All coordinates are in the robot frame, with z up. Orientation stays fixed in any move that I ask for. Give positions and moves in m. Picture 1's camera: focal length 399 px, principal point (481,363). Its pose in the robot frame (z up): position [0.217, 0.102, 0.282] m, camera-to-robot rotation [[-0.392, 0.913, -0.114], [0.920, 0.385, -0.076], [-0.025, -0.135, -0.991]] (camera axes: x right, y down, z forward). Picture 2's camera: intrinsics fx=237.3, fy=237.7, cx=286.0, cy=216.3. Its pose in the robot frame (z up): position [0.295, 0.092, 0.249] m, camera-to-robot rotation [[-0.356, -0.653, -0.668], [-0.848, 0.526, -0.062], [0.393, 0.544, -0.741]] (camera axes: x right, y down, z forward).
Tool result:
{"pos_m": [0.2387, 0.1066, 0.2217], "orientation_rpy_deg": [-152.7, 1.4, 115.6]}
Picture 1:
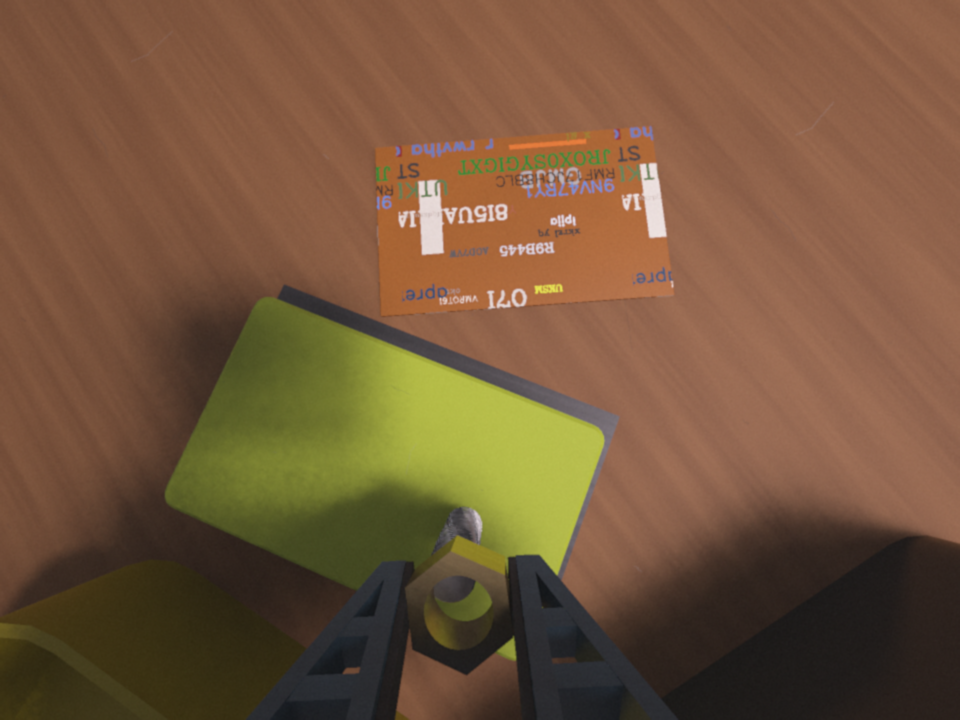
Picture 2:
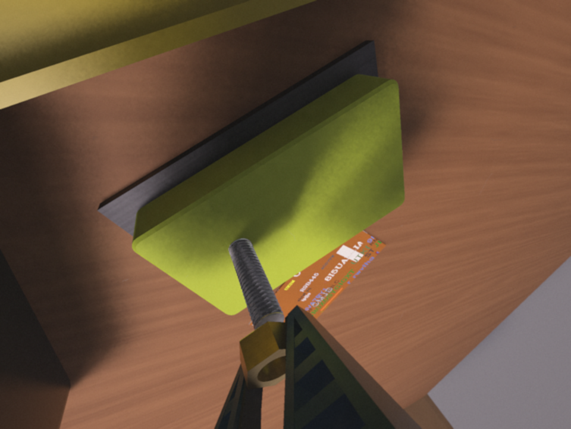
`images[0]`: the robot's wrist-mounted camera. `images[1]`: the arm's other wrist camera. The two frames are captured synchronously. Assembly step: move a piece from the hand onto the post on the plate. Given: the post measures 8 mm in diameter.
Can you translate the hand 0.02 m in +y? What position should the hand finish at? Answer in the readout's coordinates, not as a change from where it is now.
[0.2387, 0.1266, 0.2217]
